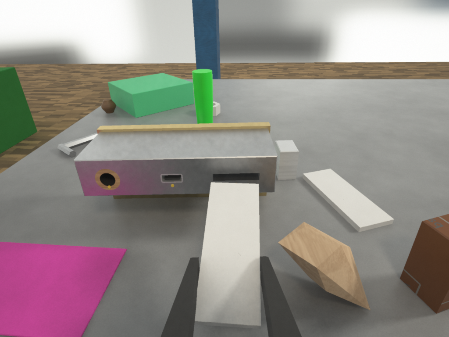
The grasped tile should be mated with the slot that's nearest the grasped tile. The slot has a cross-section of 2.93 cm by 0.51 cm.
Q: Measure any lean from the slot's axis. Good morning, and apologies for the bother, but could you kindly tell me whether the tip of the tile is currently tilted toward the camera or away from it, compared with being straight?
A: Toward
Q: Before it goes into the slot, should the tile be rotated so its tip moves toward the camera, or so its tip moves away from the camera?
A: It should be rotated so its tip moves away from the camera.
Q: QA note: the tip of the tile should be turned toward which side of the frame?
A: Left
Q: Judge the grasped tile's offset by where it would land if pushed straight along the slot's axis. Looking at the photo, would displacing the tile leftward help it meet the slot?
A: No
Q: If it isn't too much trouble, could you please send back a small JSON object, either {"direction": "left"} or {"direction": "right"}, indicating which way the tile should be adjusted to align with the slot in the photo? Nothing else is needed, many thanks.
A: {"direction": "right"}
